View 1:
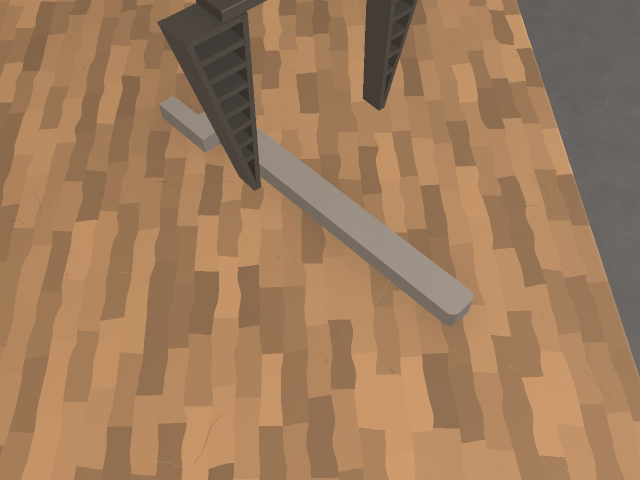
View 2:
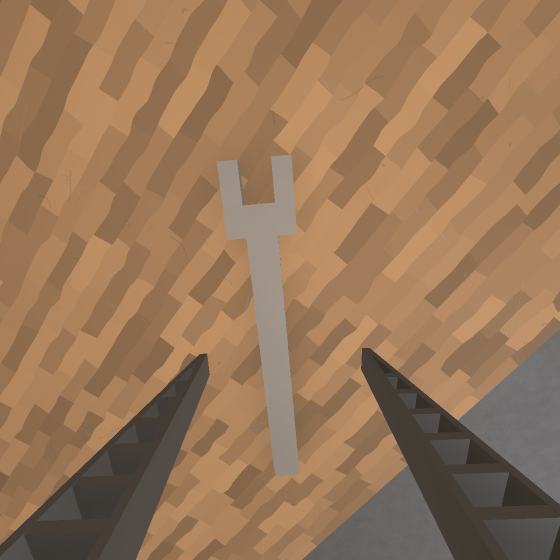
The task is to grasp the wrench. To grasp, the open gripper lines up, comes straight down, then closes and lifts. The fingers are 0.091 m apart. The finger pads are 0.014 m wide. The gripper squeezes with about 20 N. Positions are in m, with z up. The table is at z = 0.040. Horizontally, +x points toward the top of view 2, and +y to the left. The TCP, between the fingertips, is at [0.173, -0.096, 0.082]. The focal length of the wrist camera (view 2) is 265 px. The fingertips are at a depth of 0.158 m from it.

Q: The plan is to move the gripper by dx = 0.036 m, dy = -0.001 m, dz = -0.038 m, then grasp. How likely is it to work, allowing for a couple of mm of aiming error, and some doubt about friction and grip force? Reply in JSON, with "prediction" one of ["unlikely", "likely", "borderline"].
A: {"prediction": "likely"}
